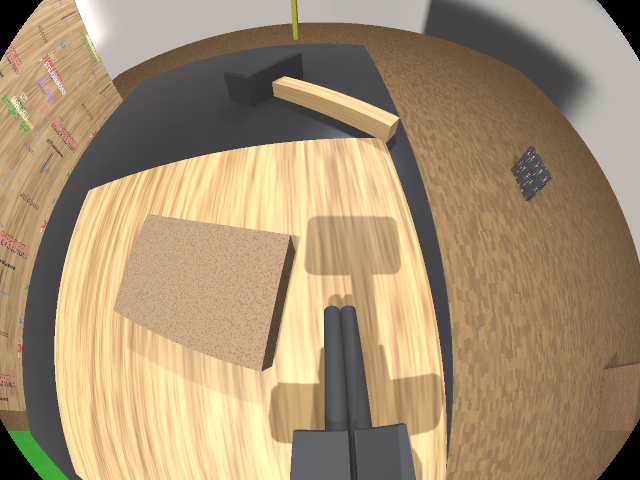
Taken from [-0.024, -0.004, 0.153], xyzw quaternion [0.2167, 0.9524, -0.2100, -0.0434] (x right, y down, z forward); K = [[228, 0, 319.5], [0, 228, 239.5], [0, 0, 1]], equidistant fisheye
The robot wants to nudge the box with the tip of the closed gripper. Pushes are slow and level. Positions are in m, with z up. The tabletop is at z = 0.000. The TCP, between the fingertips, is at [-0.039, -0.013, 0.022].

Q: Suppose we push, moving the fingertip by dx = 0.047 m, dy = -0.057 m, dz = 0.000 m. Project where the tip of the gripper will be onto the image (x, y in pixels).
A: [232, 260]

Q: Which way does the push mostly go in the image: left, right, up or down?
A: left

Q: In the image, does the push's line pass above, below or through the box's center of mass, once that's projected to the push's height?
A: Above it

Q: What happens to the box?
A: It slides, and turns counterclockwise by about 15° (seen from above).

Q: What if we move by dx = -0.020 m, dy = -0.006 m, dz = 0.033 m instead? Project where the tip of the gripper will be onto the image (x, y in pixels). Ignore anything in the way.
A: [378, 271]

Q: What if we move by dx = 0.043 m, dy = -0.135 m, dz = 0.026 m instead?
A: [203, 154]
